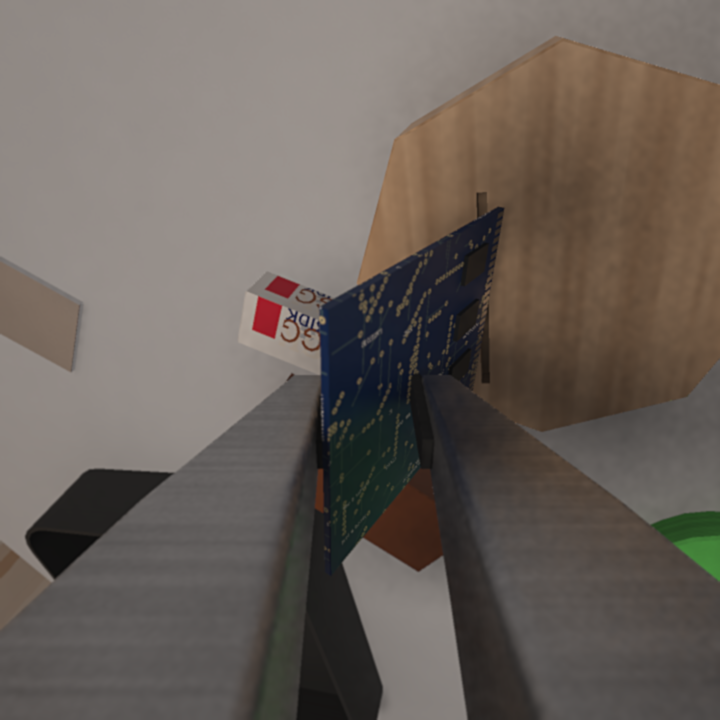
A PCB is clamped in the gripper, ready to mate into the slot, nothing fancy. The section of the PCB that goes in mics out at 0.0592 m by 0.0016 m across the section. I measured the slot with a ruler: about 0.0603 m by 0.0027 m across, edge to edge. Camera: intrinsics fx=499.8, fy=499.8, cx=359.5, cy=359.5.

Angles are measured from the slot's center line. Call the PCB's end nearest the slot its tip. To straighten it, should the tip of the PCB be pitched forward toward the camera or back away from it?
The tip should be pitched forward toward the camera.
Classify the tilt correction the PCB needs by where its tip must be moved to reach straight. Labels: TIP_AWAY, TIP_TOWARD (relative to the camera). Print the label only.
TIP_TOWARD
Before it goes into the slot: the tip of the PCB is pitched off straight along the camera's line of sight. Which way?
Away from the lens
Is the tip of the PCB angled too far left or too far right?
Too far right
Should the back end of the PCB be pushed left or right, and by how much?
Right, 19.4°
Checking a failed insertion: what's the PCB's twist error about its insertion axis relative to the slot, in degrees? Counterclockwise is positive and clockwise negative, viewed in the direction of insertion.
-9.0°
